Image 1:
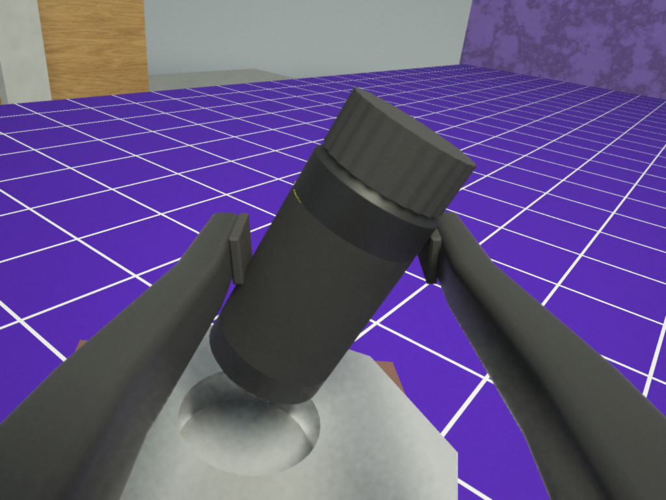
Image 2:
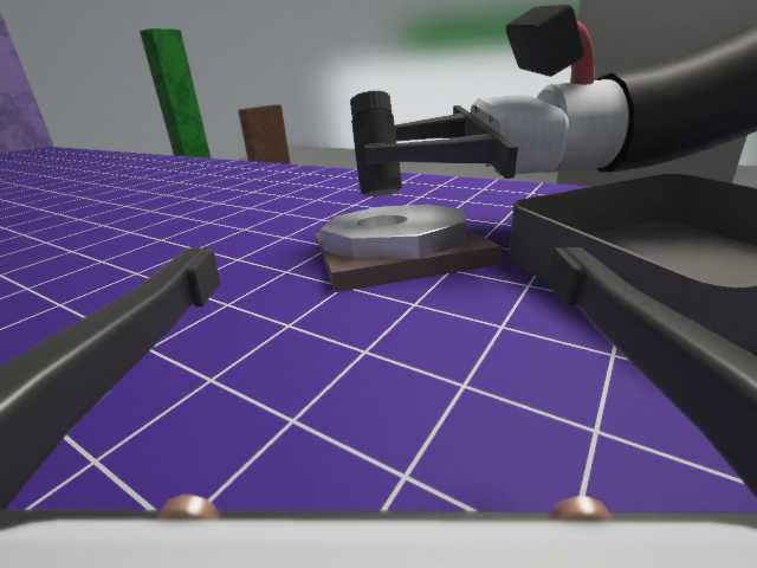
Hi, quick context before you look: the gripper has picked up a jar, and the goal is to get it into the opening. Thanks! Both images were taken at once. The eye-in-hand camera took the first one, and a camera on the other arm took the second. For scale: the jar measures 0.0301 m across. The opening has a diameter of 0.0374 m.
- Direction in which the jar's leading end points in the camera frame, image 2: [0.12, 0.99, 0.04]
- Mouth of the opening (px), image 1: (251, 415)
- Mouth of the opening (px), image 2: (381, 220)
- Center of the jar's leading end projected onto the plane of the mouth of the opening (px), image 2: (384, 220)
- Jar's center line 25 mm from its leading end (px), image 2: (377, 157)
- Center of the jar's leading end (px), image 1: (263, 360)
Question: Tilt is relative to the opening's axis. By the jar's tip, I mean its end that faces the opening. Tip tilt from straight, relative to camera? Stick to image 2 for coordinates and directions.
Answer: 18° toward the camera.
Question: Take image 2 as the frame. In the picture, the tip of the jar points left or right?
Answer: right
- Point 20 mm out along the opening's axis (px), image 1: (263, 356)
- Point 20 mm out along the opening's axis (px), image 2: (379, 193)
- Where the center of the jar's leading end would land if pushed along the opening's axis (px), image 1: (251, 420)
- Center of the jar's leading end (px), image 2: (381, 192)
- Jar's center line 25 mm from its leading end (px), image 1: (313, 283)
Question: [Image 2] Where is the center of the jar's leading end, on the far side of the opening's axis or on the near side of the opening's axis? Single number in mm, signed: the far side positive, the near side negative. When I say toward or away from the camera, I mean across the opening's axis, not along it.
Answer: 0.4
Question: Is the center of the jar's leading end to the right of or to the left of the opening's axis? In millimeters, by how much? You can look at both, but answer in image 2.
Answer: 1.5 mm right
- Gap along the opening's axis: 19.9 mm
